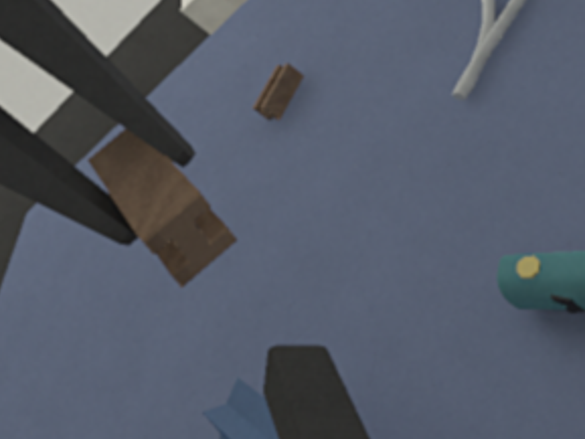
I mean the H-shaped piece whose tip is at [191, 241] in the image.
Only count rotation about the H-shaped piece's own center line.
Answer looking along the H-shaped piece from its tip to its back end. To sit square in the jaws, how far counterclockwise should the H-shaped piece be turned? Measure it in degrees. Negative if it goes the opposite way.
18
